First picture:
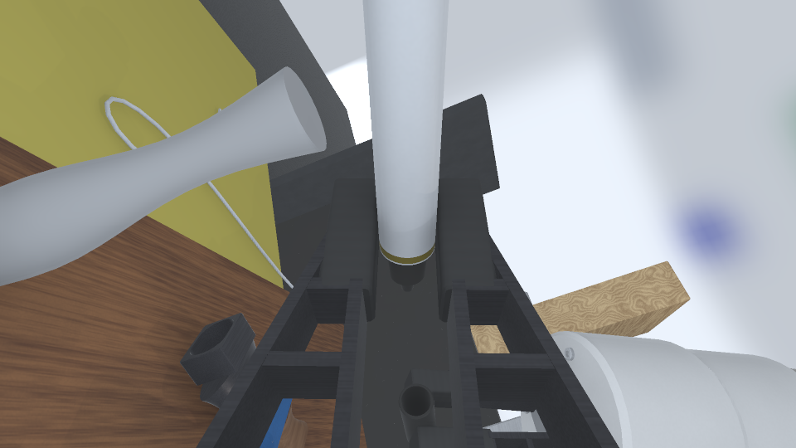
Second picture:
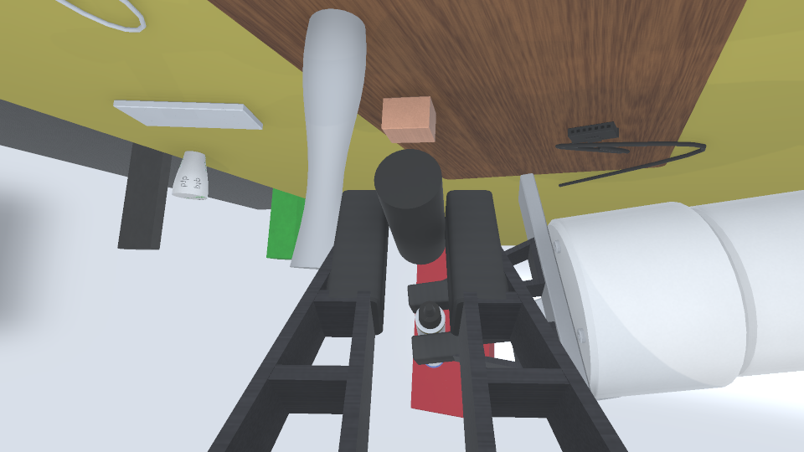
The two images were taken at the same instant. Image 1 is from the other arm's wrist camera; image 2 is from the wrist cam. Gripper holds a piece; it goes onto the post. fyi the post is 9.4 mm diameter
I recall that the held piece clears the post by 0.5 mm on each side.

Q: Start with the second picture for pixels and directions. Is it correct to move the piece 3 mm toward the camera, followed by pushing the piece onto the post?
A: No. That move goes the wrong way. Swing the piece's tail end 2° right and 5° away from the camera, pivoting on its leading end. Move the piece 3 mm away from the camera. Then slide it straight on.
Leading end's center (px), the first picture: (416, 400)
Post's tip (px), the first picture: (407, 287)
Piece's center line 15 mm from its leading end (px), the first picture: (418, 417)
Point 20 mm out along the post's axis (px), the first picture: (407, 332)
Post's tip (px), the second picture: (429, 307)
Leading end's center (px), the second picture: (421, 241)
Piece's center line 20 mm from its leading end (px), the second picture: (413, 206)
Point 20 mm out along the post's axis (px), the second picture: (427, 289)
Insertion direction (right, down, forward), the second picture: [0.09, 0.47, 0.88]
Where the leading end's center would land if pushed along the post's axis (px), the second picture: (428, 314)
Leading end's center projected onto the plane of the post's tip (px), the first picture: (418, 285)
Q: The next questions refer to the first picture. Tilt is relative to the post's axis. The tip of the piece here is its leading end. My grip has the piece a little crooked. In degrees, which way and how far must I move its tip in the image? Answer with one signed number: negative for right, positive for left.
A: -5°
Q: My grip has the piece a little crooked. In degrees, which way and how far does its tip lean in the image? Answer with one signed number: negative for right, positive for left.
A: 5°
